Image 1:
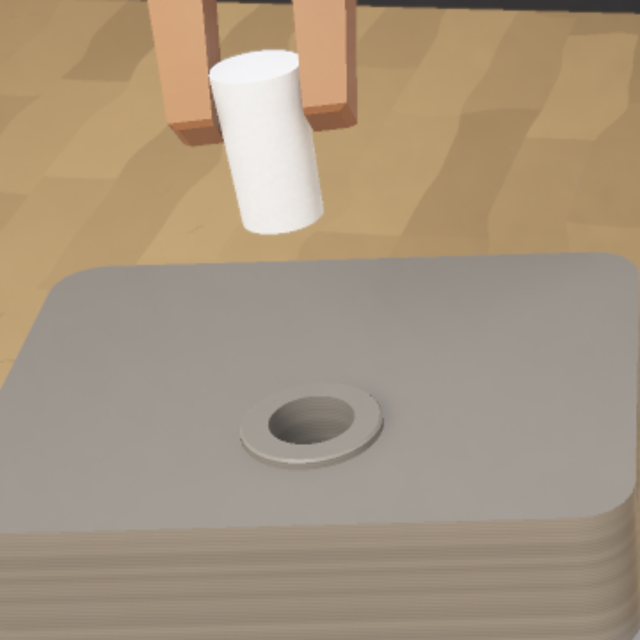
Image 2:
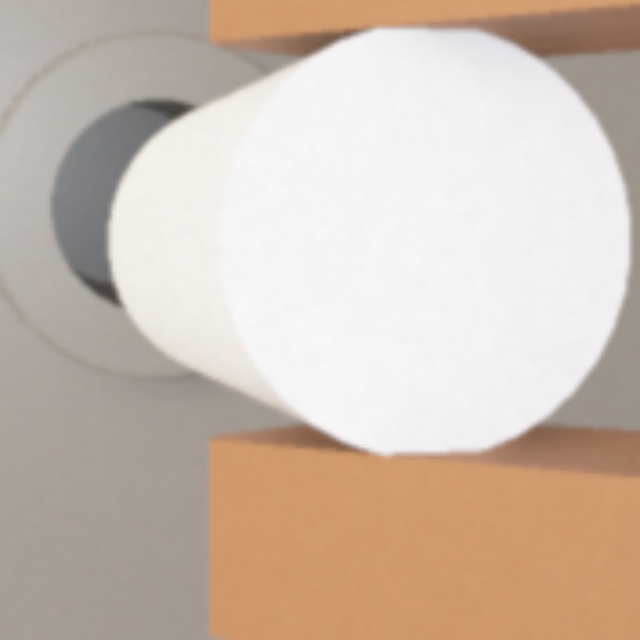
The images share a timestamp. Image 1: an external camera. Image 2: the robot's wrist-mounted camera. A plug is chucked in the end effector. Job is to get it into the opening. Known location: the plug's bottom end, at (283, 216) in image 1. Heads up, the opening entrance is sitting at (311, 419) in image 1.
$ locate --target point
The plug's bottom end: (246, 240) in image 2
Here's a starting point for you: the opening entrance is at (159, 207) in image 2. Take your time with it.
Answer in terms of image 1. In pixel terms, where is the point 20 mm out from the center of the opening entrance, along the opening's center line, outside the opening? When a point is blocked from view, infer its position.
(296, 308)
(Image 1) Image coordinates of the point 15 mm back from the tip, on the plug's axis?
(265, 121)
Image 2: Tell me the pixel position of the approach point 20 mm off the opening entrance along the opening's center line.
(204, 222)
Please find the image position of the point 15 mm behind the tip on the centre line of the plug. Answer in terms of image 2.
(349, 240)
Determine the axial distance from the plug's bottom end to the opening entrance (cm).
3.6
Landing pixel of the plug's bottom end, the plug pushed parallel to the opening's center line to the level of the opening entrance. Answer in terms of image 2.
(152, 207)
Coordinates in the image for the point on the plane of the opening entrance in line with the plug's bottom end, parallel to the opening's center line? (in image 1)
(311, 421)
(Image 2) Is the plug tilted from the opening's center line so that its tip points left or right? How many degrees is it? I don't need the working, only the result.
5 deg left
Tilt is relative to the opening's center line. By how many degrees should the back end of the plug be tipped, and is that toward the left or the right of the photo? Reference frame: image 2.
5°, toward the left.
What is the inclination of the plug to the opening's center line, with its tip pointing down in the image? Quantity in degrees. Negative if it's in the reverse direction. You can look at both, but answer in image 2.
+3
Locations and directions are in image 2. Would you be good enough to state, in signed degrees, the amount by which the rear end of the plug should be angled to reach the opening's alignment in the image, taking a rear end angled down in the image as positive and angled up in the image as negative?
+3°
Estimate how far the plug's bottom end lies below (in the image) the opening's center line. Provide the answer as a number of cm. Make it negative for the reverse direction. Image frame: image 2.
0.0
